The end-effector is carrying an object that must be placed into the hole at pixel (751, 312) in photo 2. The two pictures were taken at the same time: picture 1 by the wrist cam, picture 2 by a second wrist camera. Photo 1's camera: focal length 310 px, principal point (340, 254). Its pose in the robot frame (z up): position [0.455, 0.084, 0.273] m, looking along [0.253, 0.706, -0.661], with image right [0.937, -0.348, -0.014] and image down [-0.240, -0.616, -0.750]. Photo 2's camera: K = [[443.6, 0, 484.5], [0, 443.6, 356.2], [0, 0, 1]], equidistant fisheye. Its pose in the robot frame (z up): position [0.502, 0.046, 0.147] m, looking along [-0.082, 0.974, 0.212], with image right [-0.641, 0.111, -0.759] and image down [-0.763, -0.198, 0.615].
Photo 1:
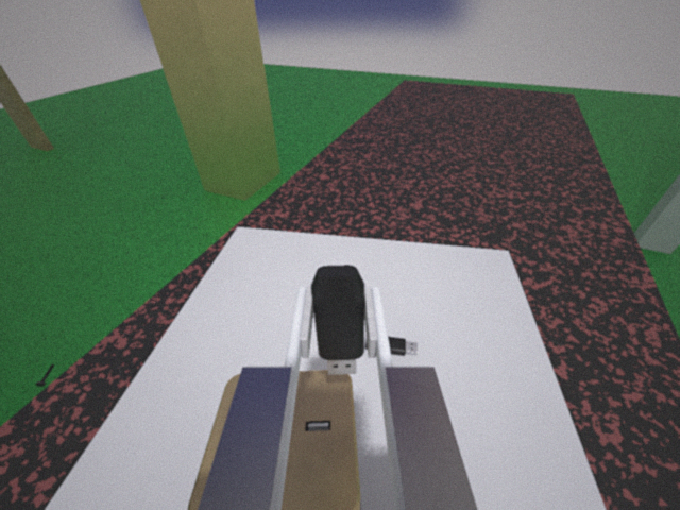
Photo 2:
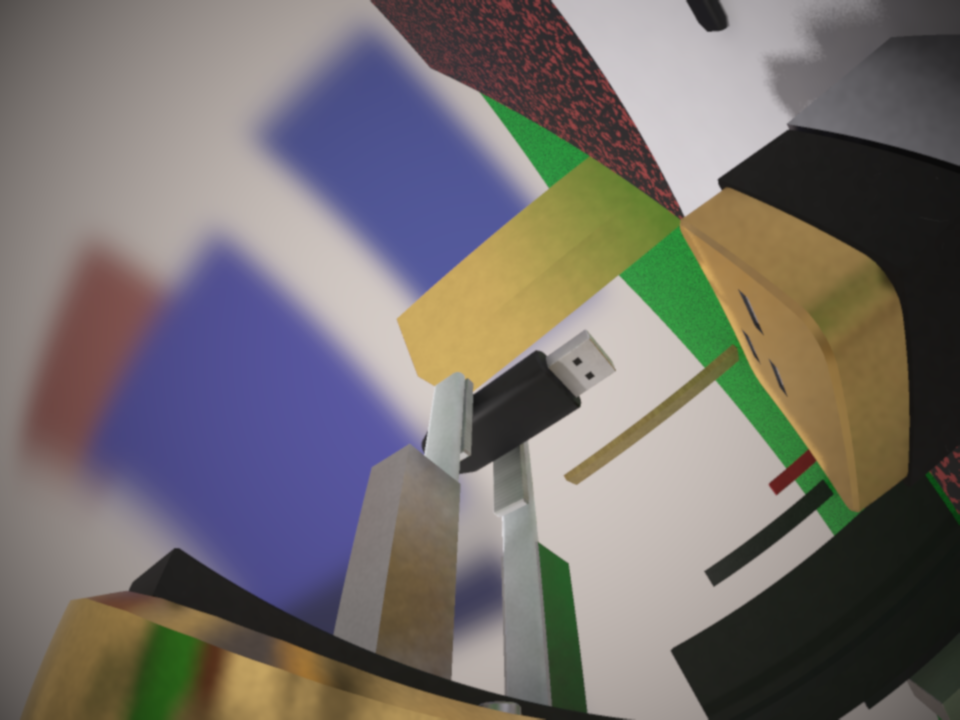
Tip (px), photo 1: (342, 370)
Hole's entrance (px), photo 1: (318, 425)
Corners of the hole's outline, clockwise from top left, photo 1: (305, 421), (331, 420), (331, 430), (304, 431)
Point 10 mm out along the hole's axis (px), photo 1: (316, 413)
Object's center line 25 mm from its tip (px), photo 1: (340, 328)
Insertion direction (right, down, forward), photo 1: [0.02, 0.84, 0.54]
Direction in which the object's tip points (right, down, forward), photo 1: [0.04, 0.84, 0.54]
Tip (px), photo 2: (601, 349)
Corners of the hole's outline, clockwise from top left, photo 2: (737, 288), (747, 297), (764, 336), (754, 326)
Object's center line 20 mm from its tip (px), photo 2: (534, 395)
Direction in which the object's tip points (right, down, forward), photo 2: [0.75, -0.56, -0.35]
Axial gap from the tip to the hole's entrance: 35 mm
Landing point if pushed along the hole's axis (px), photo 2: (724, 265)
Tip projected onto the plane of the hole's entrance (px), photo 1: (343, 415)
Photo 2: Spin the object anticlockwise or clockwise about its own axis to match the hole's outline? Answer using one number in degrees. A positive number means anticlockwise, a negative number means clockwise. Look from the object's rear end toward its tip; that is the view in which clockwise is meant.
2
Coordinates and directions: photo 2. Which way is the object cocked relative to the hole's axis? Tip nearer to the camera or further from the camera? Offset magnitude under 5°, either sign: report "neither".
neither
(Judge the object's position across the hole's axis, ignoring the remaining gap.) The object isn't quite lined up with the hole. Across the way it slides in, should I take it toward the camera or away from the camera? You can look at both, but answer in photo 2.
away
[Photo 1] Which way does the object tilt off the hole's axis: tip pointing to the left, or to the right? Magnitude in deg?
1° right
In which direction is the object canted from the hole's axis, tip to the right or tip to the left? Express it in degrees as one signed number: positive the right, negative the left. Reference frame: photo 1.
1
